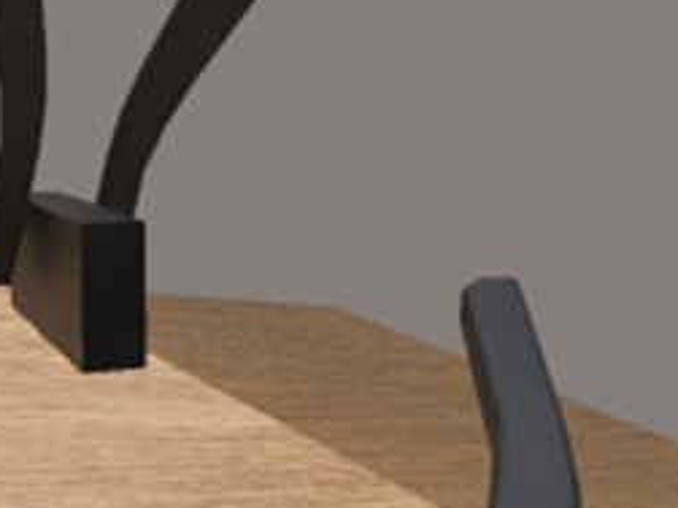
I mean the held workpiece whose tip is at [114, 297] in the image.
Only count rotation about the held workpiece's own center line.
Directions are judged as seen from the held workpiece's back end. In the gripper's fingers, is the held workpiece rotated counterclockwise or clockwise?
clockwise
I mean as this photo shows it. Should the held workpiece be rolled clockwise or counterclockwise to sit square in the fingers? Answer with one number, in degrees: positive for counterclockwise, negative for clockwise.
-11
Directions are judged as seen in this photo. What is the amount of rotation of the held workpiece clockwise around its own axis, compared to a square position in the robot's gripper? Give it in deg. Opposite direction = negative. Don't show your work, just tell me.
-11
